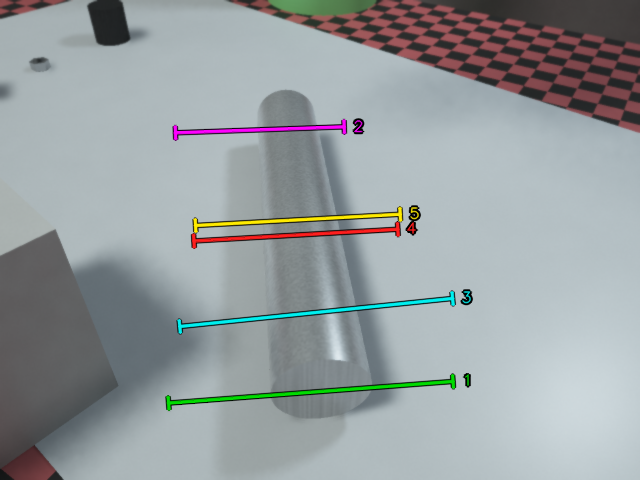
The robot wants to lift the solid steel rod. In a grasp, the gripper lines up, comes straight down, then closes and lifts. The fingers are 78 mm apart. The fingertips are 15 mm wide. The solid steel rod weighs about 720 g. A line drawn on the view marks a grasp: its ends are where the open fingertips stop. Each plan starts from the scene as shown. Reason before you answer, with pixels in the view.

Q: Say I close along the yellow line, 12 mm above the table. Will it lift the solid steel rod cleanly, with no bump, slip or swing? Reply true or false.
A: Open fingertips: [195, 225] and [400, 214]
Way in: clear.
The fingers overlap it by 16 mm from their tips.
Width at the pads: 27 mm
Once gripped, the pads press on it head-on.
Weight: about 720 g
Center of mass: [298, 215], 0 mm horizontally from the middle of where it's gripped
The pads can hold that.
Answer: true

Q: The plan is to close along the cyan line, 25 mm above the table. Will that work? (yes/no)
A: Open fingertips: [179, 326] and [452, 298]
Way in: clear.
The fingers overlap it by 3 mm from their tips.
They meet a corner or a slope.
That's too steep for friction to hold.
Answer: no

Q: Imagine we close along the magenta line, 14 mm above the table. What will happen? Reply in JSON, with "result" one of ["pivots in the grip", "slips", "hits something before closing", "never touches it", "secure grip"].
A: Open fingertips: [175, 132] and [344, 126]
Way in: clear.
The fingers overlap it by 14 mm from their tips.
Width at the pads: 28 mm
Once gripped, the pads press on it about 5° from head-on.
Weight: about 720 g
Center of mass: [298, 215], 64 mm horizontally from the middle of where it's gripped
That's more twist than the pads can resist.
Answer: {"result": "pivots in the grip"}
